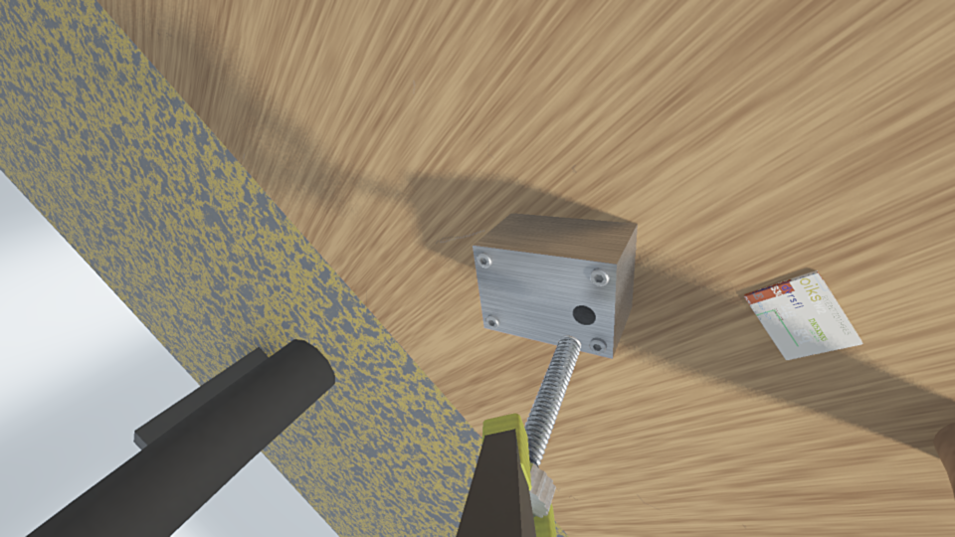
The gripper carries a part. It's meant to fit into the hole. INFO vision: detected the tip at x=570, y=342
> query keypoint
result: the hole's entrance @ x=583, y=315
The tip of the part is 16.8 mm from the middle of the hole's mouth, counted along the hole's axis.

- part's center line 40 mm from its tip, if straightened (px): x=523, y=430

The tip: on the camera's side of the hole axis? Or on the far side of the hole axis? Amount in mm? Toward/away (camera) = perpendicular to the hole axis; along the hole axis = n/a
far side, 0.3 mm
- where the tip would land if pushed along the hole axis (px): x=584, y=316
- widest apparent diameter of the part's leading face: 23 px
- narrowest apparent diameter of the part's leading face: 14 px

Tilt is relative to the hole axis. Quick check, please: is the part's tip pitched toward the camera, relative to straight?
Yes

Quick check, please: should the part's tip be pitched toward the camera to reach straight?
No

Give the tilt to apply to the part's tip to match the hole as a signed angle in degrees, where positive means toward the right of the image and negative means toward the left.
+6°

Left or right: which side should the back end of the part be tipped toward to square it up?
Left
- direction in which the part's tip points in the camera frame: [0.42, -0.60, 0.68]
